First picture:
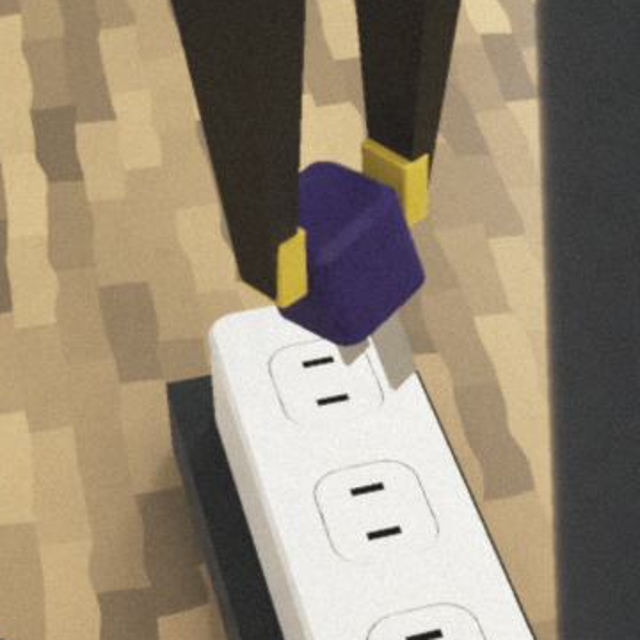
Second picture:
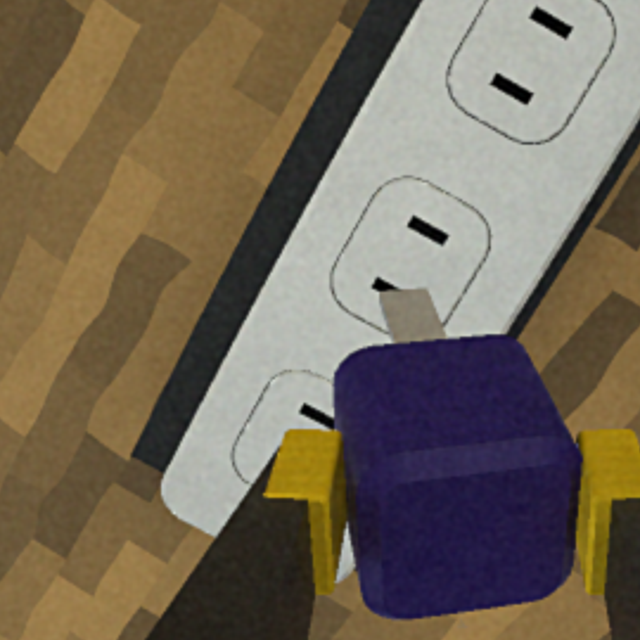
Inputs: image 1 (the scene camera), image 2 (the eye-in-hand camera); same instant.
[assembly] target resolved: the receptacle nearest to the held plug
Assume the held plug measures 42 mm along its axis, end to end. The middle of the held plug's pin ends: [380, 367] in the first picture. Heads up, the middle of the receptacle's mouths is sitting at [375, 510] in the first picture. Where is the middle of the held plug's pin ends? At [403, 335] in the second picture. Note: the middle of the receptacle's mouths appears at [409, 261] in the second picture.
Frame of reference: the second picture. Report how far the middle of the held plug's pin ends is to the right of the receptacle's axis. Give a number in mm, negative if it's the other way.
0.6
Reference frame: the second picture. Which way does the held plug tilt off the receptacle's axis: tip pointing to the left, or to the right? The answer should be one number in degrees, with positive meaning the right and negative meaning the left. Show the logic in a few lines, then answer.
Tip at [403, 335]
30 mm back along its center line: [449, 472]
If it were straight, that would be at [388, 440]
The difference has a component of 65.7 px to the right
At about 9.36 px/mm, that's 65.7 / 9.36 = 7.0 mm
Its tail end leans asin(7.0 / 30) = 13° that way, so its tip points to the left
Answer: -13
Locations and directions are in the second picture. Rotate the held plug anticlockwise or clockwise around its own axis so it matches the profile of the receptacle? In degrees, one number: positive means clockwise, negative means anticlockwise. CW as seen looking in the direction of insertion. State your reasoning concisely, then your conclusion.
Across its tip, its midline runs from [379, 337] to [426, 333]
Matched to the receptacle, that would run from [382, 327] to [423, 344]
So it's rolled about 30° anticlockwise
Answer: 30
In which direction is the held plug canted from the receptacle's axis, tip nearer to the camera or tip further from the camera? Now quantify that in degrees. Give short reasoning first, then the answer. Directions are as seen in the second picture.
Tip at [403, 335]
30 mm back along its center line: [449, 472]
If it were straight, that would be at [388, 440]
The difference has a component of 27.8 px further from the camera
At about 8.16 px/mm, that's 27.8 / 8.16 = 3.4 mm
Its tail end leans asin(3.4 / 30) = 7° that way, so its tip points nearer to the camera
Answer: 7° nearer
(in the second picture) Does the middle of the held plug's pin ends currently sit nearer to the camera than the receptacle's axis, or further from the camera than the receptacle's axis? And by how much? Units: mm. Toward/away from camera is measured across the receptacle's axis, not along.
3.2 mm nearer
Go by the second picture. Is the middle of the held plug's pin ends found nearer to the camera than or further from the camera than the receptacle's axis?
Nearer
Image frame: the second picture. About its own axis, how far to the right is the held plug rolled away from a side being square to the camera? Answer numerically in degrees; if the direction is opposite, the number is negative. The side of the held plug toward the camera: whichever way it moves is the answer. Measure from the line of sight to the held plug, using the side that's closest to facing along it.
15
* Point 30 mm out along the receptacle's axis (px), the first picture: [373, 403]
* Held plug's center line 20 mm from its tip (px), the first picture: [351, 293]
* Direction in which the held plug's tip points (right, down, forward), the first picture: [0.23, 0.73, 0.64]
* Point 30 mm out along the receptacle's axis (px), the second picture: [400, 325]
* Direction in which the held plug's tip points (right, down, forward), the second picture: [-0.21, -0.39, 0.89]
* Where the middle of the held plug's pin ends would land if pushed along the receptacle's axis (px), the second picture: [415, 244]
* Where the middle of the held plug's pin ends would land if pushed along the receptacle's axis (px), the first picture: [382, 521]
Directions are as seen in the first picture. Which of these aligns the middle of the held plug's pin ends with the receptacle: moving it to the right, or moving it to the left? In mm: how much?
1.4 mm left
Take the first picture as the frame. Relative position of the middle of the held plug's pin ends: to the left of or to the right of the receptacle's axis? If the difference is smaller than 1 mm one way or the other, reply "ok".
Right
